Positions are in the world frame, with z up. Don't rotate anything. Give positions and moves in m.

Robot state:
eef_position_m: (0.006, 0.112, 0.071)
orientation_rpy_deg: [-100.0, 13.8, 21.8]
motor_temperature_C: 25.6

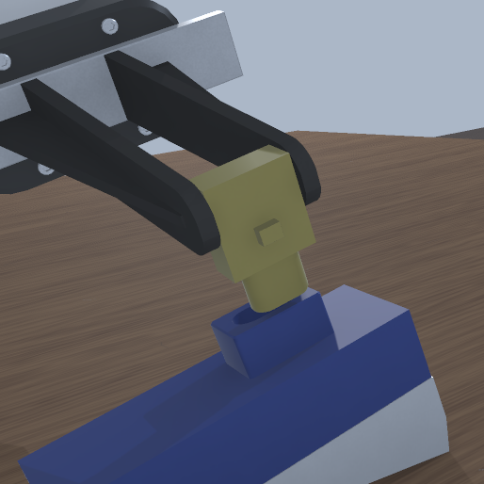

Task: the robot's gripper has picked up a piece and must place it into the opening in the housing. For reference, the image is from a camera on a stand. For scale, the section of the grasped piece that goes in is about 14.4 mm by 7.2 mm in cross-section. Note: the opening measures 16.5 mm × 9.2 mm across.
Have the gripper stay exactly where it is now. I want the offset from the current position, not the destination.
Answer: (0.000, 0.000, 0.000)
